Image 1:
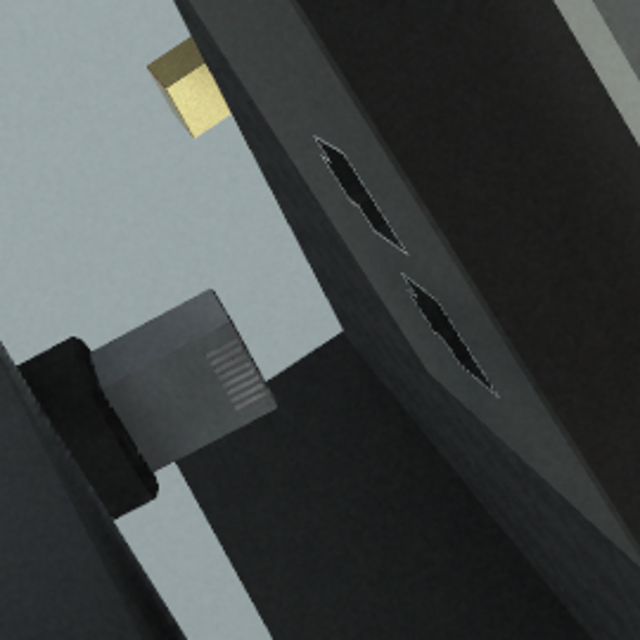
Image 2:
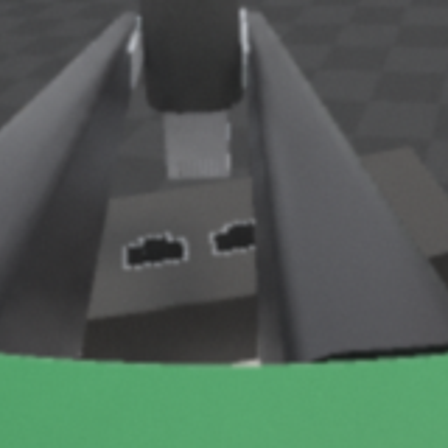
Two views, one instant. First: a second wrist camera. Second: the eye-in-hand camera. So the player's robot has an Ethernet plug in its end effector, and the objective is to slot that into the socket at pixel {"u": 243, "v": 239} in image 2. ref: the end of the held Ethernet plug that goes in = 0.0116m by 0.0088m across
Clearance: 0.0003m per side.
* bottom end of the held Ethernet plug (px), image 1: [245, 345]
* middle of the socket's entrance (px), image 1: [360, 193]
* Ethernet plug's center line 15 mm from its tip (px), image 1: [118, 412]
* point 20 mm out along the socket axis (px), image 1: [198, 300]
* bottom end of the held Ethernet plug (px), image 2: [199, 170]
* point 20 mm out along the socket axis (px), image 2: [232, 157]
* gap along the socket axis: 18.6 mm
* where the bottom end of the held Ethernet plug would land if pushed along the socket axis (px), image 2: [211, 246]
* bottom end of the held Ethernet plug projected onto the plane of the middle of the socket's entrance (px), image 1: [395, 246]

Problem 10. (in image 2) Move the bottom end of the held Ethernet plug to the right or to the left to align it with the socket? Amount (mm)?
6.7 mm right

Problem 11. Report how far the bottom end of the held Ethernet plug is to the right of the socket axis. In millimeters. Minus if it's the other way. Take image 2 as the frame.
-6.7

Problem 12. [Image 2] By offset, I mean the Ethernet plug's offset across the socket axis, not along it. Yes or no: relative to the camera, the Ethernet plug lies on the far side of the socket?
No

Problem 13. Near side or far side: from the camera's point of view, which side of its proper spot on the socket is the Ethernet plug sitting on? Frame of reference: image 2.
Near side

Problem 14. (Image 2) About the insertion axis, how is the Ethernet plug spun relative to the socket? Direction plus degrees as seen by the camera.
CW 7.5°

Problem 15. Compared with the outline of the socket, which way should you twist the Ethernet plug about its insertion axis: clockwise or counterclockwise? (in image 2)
Twist it counterclockwise.

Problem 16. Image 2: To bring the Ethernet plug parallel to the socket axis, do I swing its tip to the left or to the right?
right

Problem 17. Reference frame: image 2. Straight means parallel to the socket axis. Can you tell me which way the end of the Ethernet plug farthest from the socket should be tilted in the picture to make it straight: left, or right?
Left

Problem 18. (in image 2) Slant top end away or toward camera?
toward

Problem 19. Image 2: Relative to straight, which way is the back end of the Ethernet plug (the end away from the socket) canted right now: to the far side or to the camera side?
Far side

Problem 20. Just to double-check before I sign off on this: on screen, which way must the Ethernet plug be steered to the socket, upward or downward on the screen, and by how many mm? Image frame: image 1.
Upward, 6.2 mm

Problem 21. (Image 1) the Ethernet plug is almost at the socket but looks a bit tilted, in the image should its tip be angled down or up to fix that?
its tip should be angled up.

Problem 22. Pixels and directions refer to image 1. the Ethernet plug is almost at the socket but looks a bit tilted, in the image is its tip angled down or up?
its tip is angled down.
